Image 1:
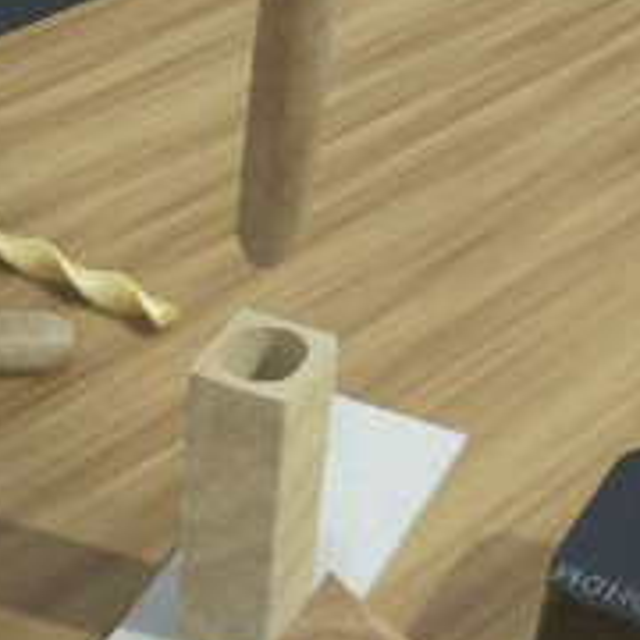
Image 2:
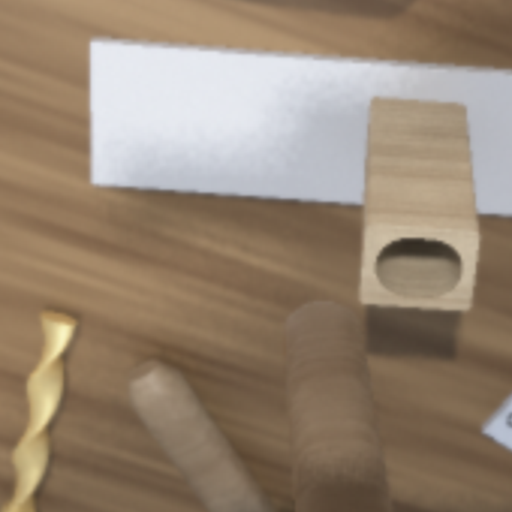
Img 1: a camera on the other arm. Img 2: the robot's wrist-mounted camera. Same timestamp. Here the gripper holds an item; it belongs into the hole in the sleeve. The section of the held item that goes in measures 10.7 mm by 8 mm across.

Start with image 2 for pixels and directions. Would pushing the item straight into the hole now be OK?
Not yet. Tilt the item's tail end 6.0° to the left and 4.0° away from the viewer, pivoting on its leading end. Roll it 5.5° clockwise, as seen from its tail end. Move the item 13.5 mm to the right and 5.1 mm toward the viewer. Then push it straight in.
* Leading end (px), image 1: (268, 253)
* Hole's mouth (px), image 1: (264, 353)
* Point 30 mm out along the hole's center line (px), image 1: (283, 125)
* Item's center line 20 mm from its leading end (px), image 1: (284, 115)
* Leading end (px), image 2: (320, 316)
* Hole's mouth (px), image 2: (419, 268)
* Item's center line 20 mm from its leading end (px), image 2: (329, 395)
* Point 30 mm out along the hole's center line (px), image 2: (422, 397)
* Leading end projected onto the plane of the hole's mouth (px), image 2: (321, 296)
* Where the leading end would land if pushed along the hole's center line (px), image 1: (265, 288)
